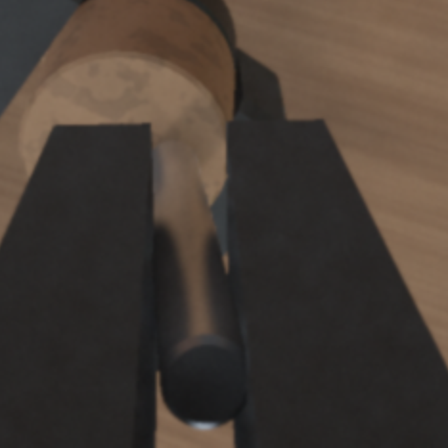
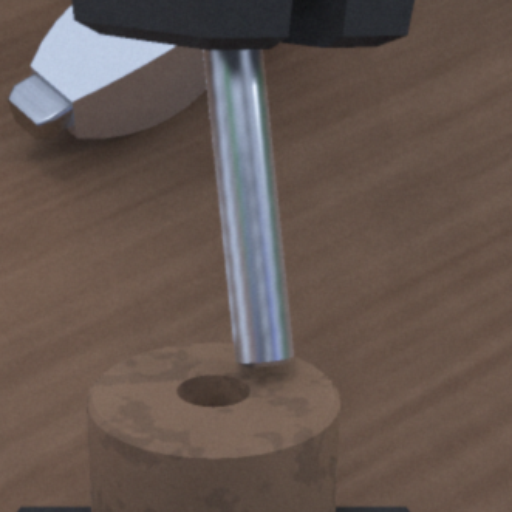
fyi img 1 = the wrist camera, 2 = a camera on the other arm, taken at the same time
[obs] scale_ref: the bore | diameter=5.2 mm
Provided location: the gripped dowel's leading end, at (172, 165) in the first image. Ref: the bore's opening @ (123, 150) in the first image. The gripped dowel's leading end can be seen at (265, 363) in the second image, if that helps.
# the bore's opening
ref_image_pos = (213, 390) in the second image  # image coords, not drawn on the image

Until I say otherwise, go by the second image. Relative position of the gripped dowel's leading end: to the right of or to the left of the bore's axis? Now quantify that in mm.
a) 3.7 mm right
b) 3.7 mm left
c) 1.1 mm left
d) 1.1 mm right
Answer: a
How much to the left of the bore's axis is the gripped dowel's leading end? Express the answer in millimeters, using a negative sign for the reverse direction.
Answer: -3.7
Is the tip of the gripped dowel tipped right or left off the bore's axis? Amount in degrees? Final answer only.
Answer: right, 6.5 degrees
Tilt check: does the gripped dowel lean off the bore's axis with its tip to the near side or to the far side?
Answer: near side
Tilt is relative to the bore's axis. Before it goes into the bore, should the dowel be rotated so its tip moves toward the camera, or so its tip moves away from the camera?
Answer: It should be rotated so its tip moves away from the camera.
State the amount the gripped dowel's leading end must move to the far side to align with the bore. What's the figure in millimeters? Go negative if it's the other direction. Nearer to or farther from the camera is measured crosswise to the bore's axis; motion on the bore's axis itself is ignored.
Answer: -2.1
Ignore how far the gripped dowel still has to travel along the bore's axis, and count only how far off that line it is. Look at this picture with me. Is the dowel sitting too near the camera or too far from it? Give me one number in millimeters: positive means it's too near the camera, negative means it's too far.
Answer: -2.1 mm
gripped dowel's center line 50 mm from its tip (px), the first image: (206, 381)
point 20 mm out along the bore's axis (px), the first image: (94, 292)
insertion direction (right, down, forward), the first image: [0.05, -0.29, 0.95]
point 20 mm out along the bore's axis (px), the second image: (213, 109)
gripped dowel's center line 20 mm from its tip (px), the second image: (236, 86)
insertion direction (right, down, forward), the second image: [0.00, 0.94, 0.35]
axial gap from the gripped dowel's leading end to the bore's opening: 1.2 mm
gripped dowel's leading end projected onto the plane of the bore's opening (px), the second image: (264, 378)
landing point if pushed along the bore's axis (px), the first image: (173, 158)
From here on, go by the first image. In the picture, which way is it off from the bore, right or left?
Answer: right
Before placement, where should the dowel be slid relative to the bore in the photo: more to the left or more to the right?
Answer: It should be slid more to the left.
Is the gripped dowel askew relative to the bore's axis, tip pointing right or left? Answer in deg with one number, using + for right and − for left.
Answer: -2.5
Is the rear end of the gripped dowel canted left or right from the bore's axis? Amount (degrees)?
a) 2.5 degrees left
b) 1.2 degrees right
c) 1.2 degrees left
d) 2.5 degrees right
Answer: d
